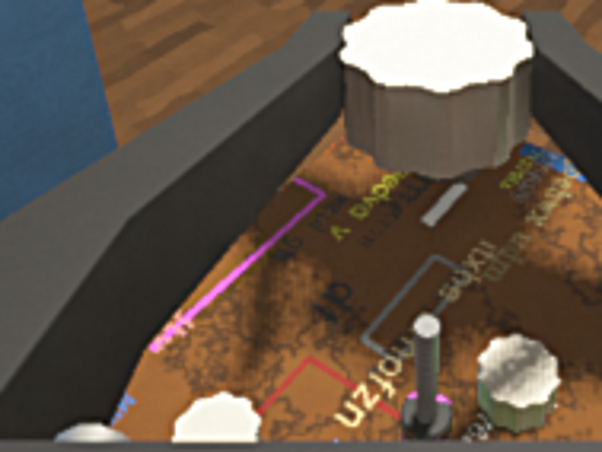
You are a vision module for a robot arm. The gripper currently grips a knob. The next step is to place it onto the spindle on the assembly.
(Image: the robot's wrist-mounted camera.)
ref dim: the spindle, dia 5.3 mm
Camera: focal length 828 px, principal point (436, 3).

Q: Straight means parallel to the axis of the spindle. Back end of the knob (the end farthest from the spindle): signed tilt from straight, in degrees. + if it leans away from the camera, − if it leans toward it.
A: 6°
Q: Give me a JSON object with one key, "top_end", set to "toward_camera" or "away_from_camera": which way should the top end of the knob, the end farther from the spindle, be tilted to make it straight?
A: {"top_end": "toward_camera"}
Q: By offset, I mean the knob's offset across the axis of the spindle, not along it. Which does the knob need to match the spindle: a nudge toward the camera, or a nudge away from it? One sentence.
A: It needs a nudge away from the camera.
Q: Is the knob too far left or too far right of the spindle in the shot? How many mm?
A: Right, 1.4 mm
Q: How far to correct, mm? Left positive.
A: 1.4 mm
